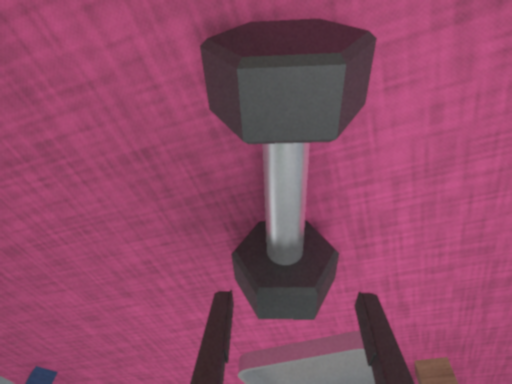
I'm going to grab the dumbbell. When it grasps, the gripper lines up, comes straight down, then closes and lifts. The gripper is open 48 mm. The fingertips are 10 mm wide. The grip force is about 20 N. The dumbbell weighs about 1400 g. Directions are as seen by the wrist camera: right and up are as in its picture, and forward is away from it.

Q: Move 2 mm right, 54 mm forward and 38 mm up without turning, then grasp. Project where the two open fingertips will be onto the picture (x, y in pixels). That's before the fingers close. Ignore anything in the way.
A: (243, 198) and (328, 198)

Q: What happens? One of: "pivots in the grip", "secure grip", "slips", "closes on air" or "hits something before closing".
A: slips

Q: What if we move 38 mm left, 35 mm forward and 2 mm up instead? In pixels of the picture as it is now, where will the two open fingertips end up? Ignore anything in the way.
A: (162, 270) and (257, 271)

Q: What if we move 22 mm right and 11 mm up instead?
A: (288, 268) and (412, 269)

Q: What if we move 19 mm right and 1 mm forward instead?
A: (281, 295) and (403, 297)

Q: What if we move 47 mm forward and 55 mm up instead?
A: (239, 166) and (328, 166)

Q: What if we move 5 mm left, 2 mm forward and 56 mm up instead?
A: (220, 154) and (341, 154)

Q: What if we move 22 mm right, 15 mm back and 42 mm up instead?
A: (294, 191) and (435, 191)

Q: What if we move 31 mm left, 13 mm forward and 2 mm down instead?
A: (164, 292) and (275, 293)
